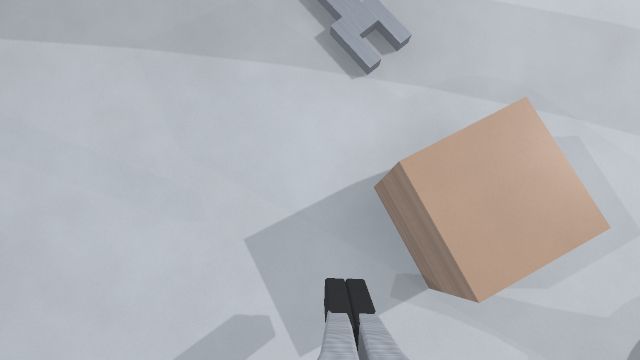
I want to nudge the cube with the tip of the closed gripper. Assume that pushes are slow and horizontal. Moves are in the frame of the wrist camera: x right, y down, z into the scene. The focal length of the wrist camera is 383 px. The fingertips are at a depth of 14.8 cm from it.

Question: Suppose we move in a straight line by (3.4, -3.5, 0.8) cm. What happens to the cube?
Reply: It slides, and turns clockwise by about 15° (seen from above).

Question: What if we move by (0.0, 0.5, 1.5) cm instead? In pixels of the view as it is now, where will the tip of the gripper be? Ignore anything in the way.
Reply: (342, 293)
